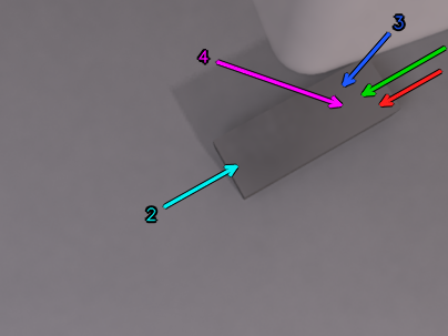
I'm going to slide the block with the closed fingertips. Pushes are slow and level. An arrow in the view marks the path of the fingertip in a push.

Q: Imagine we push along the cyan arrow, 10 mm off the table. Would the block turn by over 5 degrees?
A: No
